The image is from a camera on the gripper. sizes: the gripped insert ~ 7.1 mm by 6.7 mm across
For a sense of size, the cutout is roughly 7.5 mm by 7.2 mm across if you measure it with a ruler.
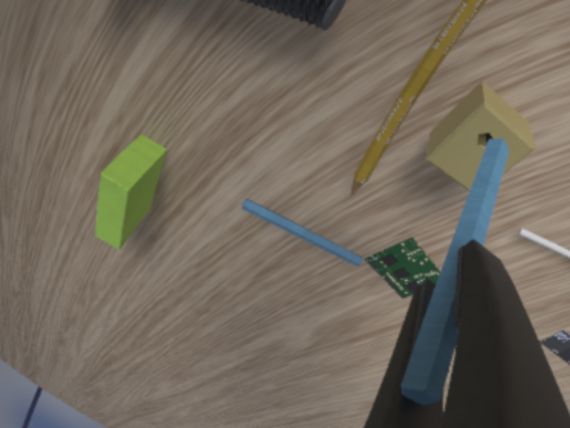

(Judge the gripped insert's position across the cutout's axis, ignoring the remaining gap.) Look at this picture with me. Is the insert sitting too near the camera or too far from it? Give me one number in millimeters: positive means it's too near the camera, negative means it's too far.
+17 mm
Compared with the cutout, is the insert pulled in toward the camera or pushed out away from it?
Pulled in
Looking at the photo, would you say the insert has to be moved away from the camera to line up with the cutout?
Yes
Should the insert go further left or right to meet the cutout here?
left
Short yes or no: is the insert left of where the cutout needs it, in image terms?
No
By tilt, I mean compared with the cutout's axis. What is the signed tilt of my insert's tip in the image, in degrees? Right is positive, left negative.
12°
